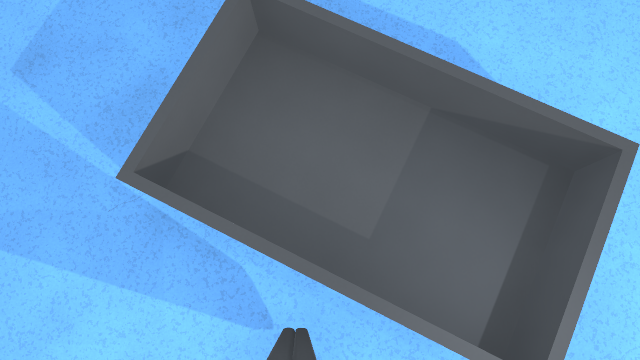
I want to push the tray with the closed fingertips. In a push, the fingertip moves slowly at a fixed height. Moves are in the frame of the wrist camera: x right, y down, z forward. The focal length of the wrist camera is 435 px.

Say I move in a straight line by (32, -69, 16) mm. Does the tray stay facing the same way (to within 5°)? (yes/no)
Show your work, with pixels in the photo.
The push goes from (295, 342) to (388, 133).
In the photo, it goes mostly up.
The center of mass is at (371, 176).
The push's line passes through the center of mass.
Pushing up, through the center of mass, slides it with almost no turn.
Answer: yes
